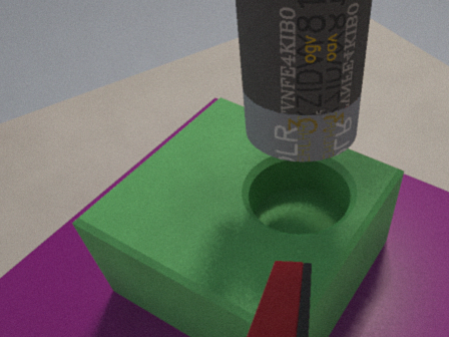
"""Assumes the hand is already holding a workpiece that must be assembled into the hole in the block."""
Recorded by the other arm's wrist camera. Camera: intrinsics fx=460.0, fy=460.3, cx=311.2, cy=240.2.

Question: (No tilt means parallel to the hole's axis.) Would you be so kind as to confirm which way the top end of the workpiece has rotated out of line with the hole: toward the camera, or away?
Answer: Away

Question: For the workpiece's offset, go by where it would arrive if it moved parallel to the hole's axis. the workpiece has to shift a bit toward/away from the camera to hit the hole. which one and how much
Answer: toward, 6.0 mm

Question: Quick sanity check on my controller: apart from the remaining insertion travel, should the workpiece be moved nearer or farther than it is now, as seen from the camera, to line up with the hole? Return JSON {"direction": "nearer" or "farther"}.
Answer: {"direction": "nearer"}

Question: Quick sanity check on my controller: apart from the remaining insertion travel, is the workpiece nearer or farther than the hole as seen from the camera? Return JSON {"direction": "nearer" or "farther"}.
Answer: {"direction": "farther"}
